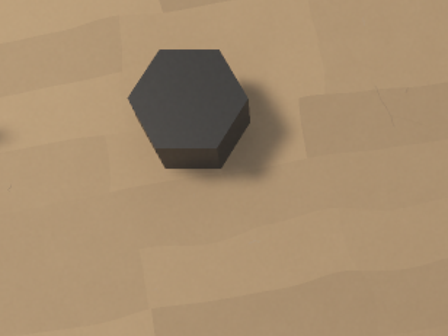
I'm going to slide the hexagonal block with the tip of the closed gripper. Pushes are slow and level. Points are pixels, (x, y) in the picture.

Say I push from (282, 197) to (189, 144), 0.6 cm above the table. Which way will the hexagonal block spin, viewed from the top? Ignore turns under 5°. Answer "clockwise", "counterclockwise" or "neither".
clockwise
